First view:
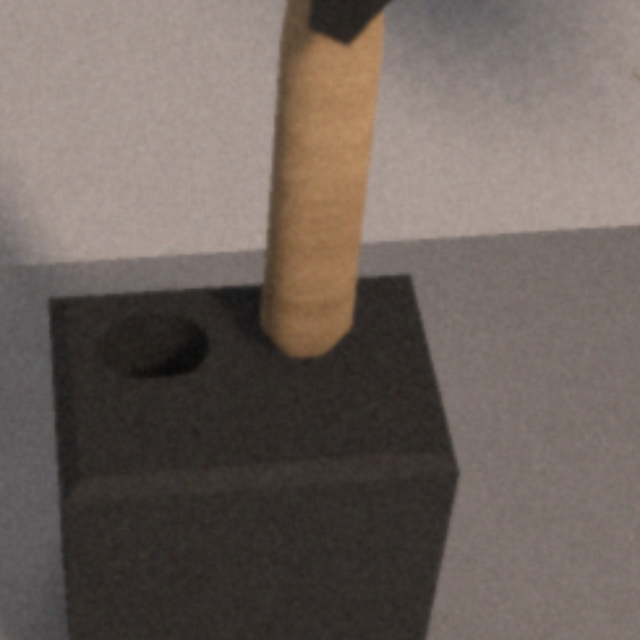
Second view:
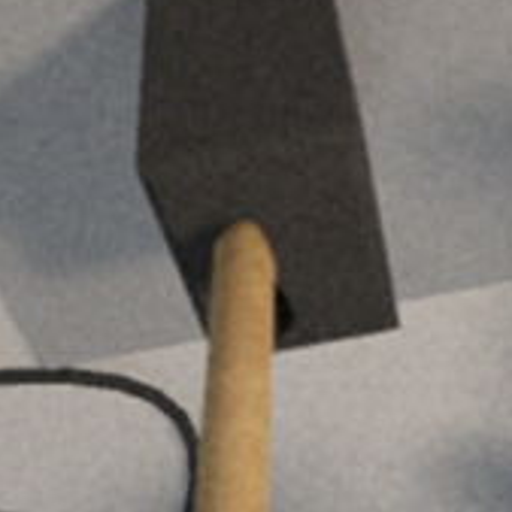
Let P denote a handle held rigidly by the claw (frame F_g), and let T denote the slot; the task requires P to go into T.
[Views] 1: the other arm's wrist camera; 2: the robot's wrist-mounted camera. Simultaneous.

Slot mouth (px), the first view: (154, 346)
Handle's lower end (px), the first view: (304, 343)
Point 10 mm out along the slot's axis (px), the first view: (154, 291)
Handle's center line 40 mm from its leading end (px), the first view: (328, 82)
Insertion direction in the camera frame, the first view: [-0.02, 0.64, 0.77]
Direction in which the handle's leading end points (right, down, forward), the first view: [-0.02, 0.70, 0.72]
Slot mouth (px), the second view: (261, 313)
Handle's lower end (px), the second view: (245, 237)
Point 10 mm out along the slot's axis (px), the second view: (264, 362)
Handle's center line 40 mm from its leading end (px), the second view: (233, 470)
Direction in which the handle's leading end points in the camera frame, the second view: [0.01, -0.64, 0.77]
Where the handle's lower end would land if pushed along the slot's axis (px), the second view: (245, 234)
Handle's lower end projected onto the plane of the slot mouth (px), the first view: (303, 346)
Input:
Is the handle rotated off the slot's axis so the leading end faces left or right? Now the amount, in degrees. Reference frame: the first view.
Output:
0 degrees
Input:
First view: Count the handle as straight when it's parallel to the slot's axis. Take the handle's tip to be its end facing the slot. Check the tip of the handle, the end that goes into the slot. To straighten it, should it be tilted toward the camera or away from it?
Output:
Away from it
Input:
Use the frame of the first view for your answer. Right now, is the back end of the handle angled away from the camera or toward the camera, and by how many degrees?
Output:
Away from the camera, 4 degrees
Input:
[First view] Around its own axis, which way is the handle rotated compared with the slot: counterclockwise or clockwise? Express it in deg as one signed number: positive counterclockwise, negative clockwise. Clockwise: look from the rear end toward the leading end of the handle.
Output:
2
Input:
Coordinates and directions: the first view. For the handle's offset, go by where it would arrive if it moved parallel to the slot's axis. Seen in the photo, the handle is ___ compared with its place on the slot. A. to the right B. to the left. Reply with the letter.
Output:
A
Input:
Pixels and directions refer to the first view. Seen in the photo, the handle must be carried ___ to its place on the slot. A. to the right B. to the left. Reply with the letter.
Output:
B
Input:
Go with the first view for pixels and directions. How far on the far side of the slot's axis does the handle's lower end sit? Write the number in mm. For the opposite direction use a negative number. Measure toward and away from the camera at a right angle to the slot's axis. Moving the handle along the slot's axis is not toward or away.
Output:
1.3
